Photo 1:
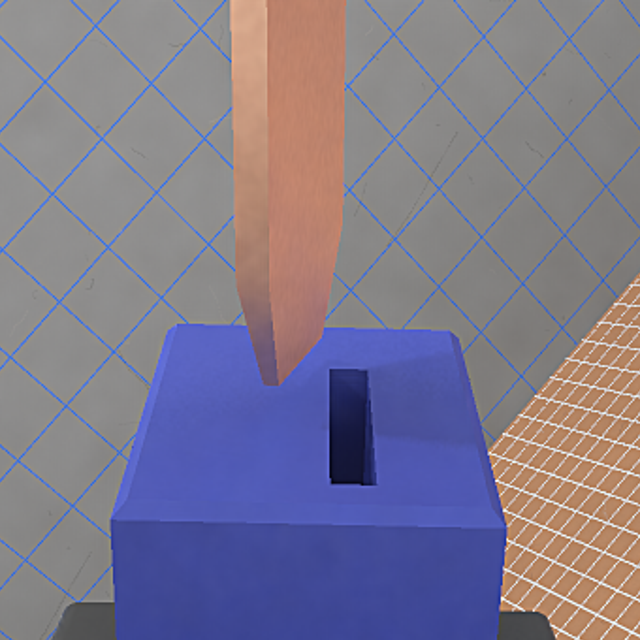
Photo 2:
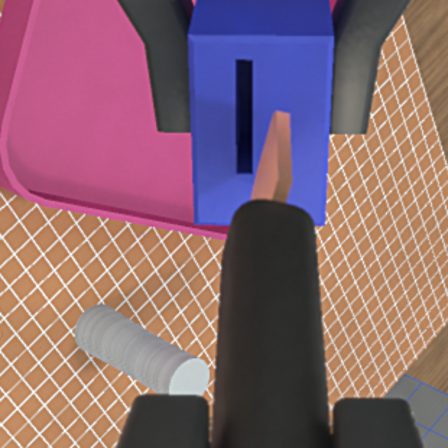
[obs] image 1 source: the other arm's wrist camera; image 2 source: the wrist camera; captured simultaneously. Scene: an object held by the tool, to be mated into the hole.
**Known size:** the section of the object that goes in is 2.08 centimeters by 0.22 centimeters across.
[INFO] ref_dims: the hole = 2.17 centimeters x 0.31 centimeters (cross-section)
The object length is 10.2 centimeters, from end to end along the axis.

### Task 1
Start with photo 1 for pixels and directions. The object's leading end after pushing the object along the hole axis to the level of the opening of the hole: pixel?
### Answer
(293, 400)

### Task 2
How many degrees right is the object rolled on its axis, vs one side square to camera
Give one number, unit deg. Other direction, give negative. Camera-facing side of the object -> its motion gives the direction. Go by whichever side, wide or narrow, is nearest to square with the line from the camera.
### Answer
-14.9

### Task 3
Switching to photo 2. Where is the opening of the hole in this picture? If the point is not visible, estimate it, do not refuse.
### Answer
(244, 118)

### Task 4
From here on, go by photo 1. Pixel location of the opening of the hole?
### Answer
(350, 421)

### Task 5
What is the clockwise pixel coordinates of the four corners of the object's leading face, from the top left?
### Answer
(308, 335), (322, 336), (278, 386), (263, 385)

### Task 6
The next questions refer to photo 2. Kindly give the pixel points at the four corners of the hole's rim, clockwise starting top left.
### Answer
(235, 59), (253, 59), (252, 174), (236, 174)

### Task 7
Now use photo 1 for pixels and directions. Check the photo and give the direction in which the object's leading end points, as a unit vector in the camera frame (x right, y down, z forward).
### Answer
[-0.01, 0.90, 0.43]

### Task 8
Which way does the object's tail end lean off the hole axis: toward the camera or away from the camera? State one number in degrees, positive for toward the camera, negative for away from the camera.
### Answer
-2.6

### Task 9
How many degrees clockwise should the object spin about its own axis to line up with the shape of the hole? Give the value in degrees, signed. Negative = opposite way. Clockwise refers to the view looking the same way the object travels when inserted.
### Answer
-13.8

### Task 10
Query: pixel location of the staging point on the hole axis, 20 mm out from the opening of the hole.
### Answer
(360, 137)

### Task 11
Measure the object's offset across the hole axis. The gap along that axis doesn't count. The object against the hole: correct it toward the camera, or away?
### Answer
toward the camera

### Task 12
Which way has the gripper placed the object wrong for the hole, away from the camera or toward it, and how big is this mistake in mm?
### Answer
Away from the camera, 4 mm.

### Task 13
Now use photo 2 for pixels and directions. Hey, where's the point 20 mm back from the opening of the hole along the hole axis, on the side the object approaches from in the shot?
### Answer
(240, 166)

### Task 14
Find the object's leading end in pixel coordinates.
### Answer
(267, 146)

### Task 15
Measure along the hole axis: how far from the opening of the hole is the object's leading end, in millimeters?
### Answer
3 mm

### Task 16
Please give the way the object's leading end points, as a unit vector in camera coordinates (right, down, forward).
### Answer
[0.01, -0.60, 0.80]

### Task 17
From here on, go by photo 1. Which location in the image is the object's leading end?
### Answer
(294, 359)

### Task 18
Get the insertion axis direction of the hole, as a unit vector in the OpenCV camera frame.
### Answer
[-0.03, 0.88, 0.47]

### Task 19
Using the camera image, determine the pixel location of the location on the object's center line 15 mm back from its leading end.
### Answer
(294, 149)

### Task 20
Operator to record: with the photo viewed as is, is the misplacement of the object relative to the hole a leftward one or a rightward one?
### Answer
Leftward

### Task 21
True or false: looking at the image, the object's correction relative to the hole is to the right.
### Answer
True

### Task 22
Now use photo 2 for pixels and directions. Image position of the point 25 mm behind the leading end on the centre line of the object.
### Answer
(267, 216)

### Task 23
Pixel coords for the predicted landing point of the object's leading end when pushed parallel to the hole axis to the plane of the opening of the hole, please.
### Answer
(267, 138)

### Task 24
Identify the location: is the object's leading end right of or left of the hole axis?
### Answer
Right
